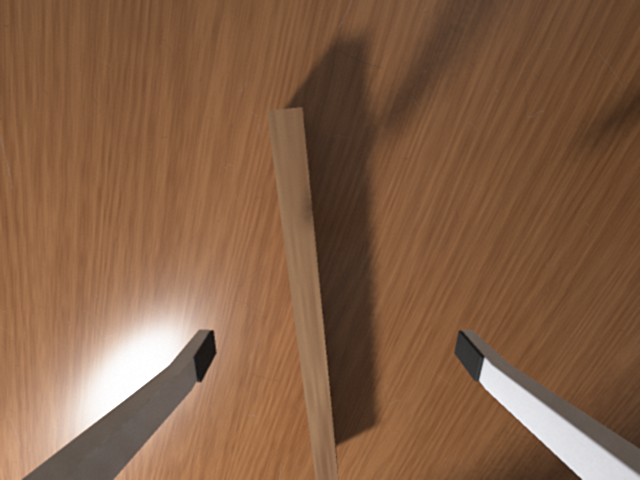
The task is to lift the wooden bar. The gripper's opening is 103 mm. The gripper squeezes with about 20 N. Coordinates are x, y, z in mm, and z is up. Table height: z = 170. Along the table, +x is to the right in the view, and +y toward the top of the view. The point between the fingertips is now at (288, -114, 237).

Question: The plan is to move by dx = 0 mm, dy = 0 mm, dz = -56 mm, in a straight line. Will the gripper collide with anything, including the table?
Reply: No.

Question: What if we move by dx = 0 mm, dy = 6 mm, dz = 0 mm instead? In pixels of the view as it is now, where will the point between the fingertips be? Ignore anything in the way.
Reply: (337, 330)

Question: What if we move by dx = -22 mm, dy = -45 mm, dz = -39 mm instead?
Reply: (295, 361)

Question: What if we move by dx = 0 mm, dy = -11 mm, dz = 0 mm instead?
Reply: (336, 362)
